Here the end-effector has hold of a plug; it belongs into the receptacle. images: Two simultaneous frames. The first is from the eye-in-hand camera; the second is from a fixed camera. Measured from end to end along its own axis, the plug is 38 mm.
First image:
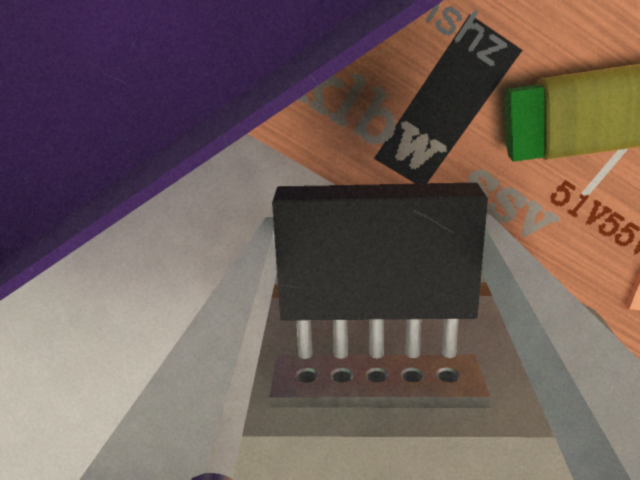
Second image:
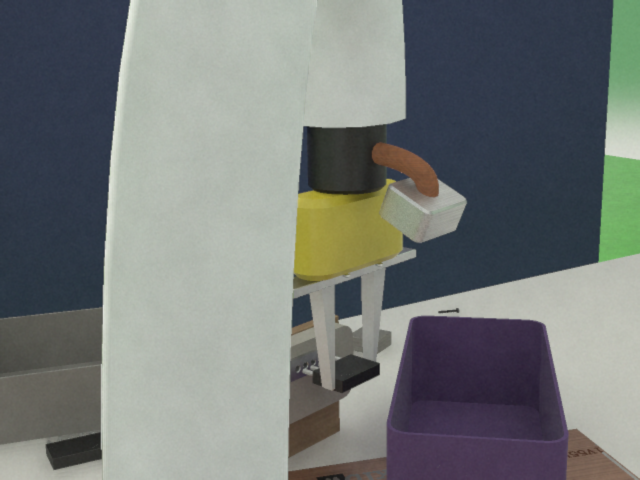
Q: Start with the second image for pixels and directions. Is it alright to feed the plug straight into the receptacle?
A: Yes. It's lined up and straight, so slide it straight in.
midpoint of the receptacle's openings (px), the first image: (377, 375)
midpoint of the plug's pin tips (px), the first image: (376, 354)
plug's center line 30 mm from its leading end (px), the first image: (377, 230)
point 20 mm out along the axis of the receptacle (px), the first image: (377, 298)
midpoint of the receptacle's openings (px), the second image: (313, 362)
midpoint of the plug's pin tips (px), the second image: (319, 364)
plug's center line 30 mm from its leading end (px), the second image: (352, 374)
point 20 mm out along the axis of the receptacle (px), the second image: (334, 368)
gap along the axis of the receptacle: 5.6 mm
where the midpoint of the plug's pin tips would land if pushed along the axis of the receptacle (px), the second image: (313, 362)
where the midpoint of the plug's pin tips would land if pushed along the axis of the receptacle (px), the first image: (376, 374)

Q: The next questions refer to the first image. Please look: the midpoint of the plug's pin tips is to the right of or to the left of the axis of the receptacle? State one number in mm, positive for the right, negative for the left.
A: -0.1
